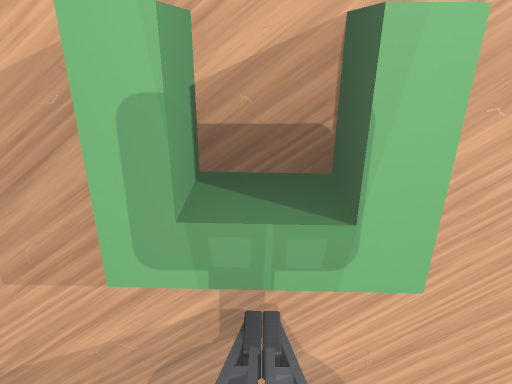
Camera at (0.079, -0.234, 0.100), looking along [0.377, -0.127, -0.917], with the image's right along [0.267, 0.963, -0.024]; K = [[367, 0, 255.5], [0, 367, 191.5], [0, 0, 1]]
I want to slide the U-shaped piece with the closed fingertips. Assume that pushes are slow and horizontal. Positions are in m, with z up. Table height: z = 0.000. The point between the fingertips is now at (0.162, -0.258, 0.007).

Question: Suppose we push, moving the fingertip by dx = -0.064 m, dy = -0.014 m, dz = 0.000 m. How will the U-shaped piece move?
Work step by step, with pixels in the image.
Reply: The push goes from (262, 323) to (149, 151).
In the image, it goes mostly up.
The center of mass is at (266, 166). Projected to the push's height, it's at (265, 156).
The push's line passes left of the center of mass.
Pushing up, left of the center of mass, turns it clockwise.
Answer: It slides, and turns clockwise by about 30° (seen from above).
